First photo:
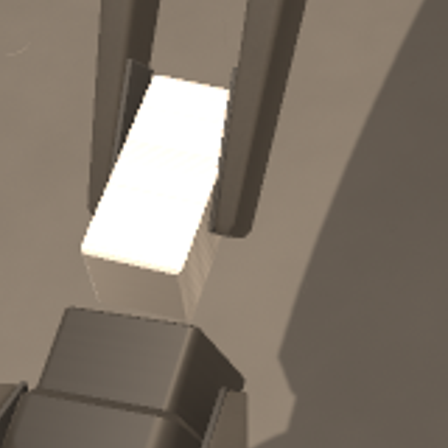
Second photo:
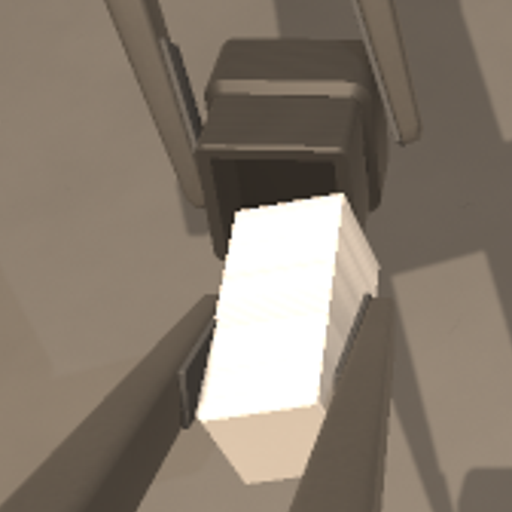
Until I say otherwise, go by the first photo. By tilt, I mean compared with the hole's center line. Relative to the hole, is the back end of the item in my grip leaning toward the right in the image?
Yes
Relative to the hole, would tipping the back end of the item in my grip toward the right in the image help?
No
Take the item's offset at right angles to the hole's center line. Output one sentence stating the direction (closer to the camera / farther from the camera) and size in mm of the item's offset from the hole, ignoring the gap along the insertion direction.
The item is 1.5 mm farther from the camera.
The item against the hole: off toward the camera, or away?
away
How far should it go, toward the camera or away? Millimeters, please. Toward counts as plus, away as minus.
+1.5 mm
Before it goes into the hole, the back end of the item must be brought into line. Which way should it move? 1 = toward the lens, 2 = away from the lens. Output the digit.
1
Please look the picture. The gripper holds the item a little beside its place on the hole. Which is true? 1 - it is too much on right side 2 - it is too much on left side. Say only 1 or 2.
2
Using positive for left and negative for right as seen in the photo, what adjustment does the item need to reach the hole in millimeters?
-5.2 mm
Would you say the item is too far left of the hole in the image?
Yes
